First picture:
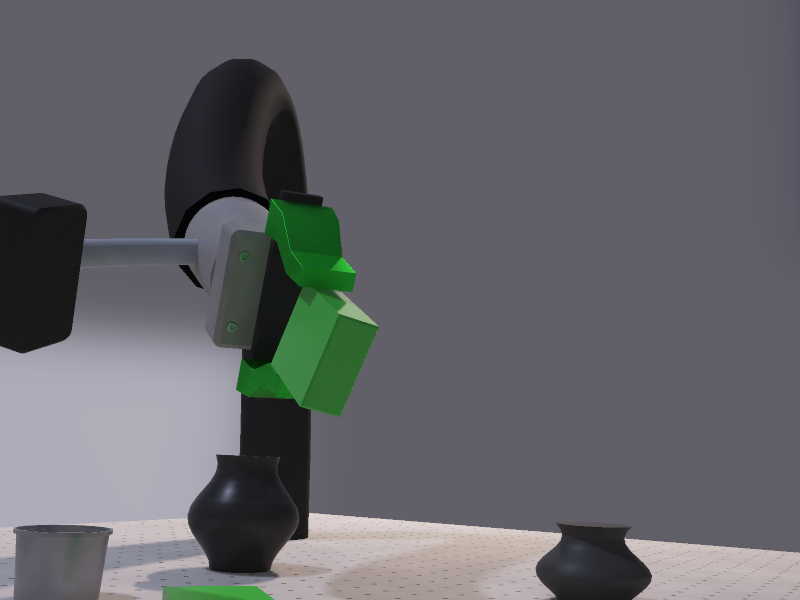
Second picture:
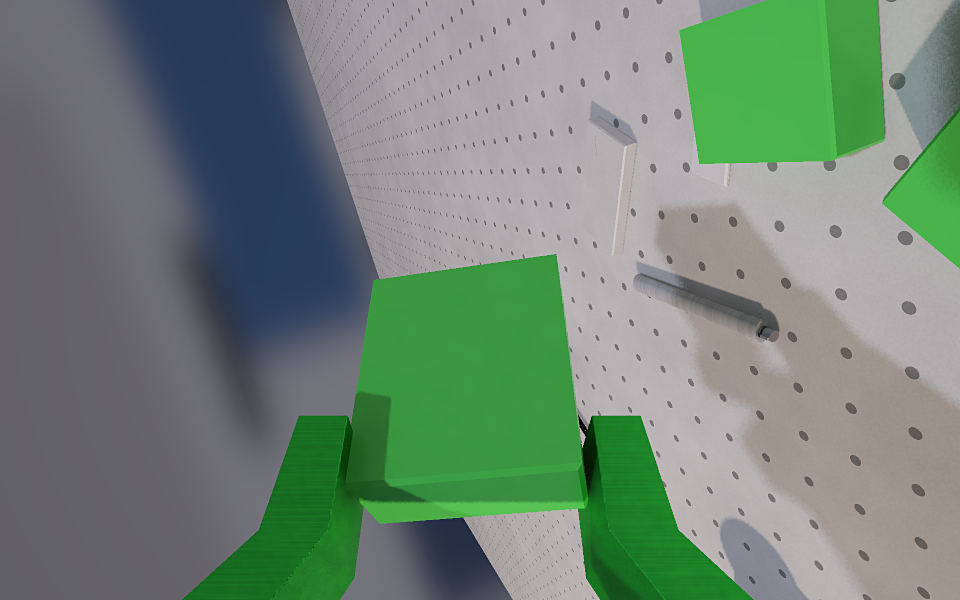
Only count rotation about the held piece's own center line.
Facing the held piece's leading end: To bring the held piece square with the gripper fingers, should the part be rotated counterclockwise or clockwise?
Counterclockwise
